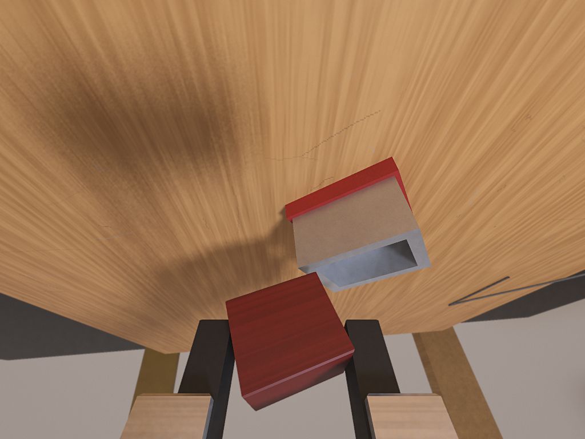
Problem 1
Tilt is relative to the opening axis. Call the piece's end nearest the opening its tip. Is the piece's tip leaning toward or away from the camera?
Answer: It's leaning away from the camera.

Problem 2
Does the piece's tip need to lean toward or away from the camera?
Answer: It needs to lean toward the camera.

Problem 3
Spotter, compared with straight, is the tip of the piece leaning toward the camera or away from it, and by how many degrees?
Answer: Away from the camera, 6°

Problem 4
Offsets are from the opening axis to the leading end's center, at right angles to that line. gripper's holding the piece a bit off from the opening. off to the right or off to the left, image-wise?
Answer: to the left

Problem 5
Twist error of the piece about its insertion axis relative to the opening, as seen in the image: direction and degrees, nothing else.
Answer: clockwise 31°

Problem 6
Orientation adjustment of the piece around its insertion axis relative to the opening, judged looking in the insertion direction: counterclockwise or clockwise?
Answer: counterclockwise

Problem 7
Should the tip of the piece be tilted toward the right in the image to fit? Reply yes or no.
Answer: yes

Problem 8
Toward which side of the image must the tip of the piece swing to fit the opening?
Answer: Right
